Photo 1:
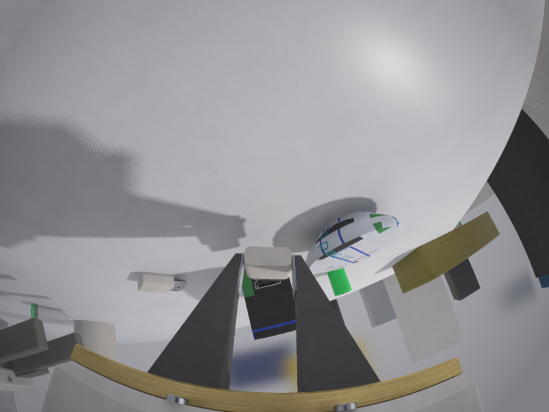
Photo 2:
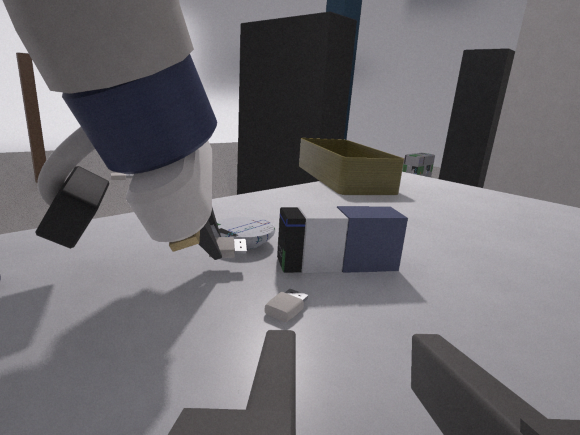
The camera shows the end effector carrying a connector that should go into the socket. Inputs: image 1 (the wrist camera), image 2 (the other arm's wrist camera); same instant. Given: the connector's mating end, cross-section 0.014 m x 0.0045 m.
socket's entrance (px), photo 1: (267, 281)
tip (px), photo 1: (268, 276)
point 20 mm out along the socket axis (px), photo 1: (266, 272)
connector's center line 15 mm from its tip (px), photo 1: (268, 266)
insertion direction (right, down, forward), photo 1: [-0.02, 0.54, 0.84]
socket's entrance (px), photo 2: (280, 250)
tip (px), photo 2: (246, 247)
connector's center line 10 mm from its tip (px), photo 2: (232, 247)
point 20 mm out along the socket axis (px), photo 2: (254, 251)
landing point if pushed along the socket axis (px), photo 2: (280, 246)
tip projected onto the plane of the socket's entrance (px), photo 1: (268, 287)

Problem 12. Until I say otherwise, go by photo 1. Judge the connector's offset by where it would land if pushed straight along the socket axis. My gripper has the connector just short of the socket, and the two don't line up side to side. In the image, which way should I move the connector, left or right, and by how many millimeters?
Left, 1.0 mm

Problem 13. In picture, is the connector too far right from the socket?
Yes

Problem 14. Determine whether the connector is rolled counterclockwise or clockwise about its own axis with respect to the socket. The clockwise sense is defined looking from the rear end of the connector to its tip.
clockwise

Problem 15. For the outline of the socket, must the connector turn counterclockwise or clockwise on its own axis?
counterclockwise

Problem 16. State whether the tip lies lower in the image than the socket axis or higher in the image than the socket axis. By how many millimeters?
3.6 mm lower
